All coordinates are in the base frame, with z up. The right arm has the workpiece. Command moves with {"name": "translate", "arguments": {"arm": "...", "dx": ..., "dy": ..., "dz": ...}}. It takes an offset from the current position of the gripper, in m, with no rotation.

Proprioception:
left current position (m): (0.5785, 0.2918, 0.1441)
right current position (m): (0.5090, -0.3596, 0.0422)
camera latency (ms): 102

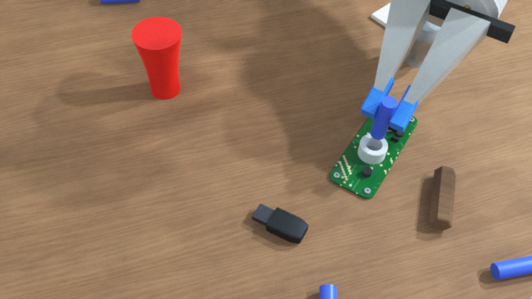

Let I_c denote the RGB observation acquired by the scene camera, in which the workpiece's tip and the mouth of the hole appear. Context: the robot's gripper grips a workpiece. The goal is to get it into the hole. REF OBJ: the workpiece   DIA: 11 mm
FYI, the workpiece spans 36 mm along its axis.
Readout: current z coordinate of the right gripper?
0.0422 m
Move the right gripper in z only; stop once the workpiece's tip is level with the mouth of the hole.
{"name": "translate", "arguments": {"arm": "right", "dx": 0.0000, "dy": 0.0000, "dz": -0.0088}}
